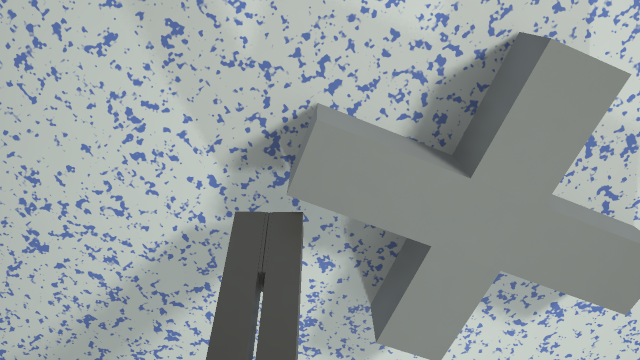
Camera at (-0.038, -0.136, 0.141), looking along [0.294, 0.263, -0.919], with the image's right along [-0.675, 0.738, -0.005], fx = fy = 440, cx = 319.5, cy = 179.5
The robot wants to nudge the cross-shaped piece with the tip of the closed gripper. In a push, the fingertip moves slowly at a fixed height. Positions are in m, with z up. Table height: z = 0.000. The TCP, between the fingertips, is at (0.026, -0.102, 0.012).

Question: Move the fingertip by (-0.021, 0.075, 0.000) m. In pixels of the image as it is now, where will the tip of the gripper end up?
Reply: (467, 308)

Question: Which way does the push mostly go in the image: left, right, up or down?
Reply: right

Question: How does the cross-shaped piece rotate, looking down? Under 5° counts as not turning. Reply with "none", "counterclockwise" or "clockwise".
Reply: counterclockwise

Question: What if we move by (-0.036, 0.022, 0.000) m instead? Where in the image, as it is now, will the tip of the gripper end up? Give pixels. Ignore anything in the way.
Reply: (395, 190)

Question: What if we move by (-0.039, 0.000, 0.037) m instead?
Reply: (360, 190)

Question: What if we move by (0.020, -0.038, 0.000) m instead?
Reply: (141, 193)
